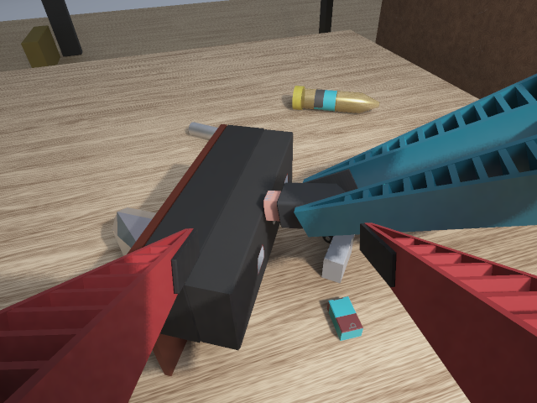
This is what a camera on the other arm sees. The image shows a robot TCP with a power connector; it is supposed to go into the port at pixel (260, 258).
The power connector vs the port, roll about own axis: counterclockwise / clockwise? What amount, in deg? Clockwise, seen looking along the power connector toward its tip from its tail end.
2° clockwise
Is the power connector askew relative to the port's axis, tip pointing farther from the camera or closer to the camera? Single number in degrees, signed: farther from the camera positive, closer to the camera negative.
7
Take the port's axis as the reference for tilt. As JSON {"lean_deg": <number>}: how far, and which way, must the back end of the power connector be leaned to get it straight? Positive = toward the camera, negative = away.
{"lean_deg": -7}
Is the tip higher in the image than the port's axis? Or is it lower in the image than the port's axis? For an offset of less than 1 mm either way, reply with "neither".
higher
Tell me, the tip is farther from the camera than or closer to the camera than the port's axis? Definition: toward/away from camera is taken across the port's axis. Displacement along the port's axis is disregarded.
closer
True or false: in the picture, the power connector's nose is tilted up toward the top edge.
False
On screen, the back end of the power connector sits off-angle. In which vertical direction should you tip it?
Down
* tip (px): [267, 204]
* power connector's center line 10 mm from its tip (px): [284, 205]
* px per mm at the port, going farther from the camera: 0.4
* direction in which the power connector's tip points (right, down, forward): [-0.95, -0.03, 0.30]
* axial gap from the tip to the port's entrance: 1.1 mm
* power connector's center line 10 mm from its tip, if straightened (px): [284, 206]
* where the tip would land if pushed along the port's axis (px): [265, 204]
